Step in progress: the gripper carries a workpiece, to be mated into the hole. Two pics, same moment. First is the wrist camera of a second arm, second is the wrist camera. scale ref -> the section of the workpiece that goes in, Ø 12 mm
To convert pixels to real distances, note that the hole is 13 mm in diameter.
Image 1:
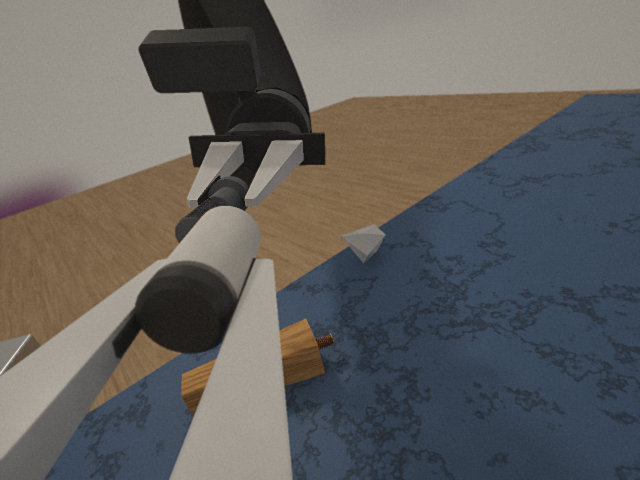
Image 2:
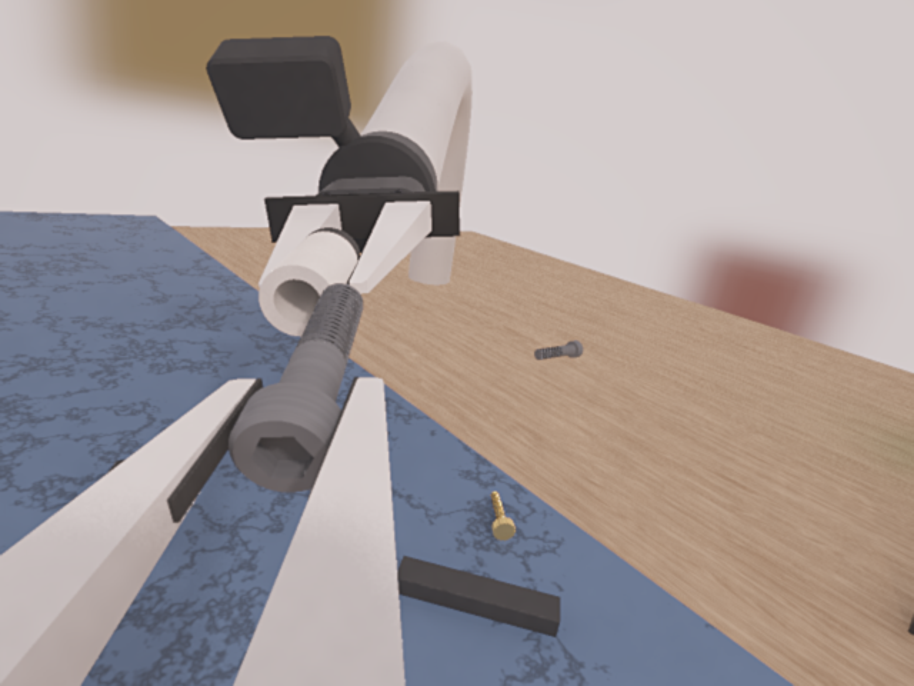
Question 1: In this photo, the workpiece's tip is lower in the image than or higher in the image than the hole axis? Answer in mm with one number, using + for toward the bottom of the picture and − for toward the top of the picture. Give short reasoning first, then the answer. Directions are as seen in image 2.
Tip at [342, 302], hole at [297, 301]
Gap along the axis ≈ 1.3 mm
Pushed straight in, it lands at [343, 300]
Its miss has a component of 1.1 px toward the top of the picture
Scale that way ≈ 3.48 px/mm
Offset = 1.1 / 3.48 = 0.3 mm
Final answer: -0.3
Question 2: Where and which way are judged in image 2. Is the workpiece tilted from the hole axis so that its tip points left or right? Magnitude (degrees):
Left, 1 deg
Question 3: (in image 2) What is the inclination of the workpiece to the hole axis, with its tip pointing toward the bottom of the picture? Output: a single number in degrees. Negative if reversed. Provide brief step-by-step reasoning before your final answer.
Tip at [342, 302]
50 mm back along its center line: [296, 421]
If it were straight, that would be at [290, 401]
The difference has a component of 20.4 px toward the bottom of the picture
At about 4.66 px/mm, that's 20.4 / 4.66 = 4.4 mm
Its tail end leans asin(4.4 / 50) = 5° that way, so its tip points toward the top of the picture
Final answer: -5
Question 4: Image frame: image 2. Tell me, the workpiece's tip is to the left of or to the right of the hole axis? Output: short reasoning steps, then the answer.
Tip at [342, 302], hole at [297, 301]
Gap along the axis ≈ 1.3 mm
Pushed straight in, it lands at [343, 300]
Its miss has a component of 45.8 px right
Scale that way ≈ 3.7 px/mm
Offset = 45.8 / 3.7 = 12.4 mm
Final answer: Right
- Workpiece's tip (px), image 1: [192, 234]
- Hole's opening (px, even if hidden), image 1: [229, 235]
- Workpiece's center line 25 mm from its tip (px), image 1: [212, 214]
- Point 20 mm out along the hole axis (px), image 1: [241, 214]
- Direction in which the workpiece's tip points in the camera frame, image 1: [0.01, 0.33, -0.94]
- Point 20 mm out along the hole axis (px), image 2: [274, 332]
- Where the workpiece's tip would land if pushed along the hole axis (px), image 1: [190, 236]
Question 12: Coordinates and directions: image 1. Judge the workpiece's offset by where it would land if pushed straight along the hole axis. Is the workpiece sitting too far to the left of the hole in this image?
Yes
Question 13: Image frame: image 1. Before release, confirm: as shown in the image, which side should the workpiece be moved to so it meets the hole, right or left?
Right
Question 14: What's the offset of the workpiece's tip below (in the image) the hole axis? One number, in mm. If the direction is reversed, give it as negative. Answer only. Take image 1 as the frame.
0.1
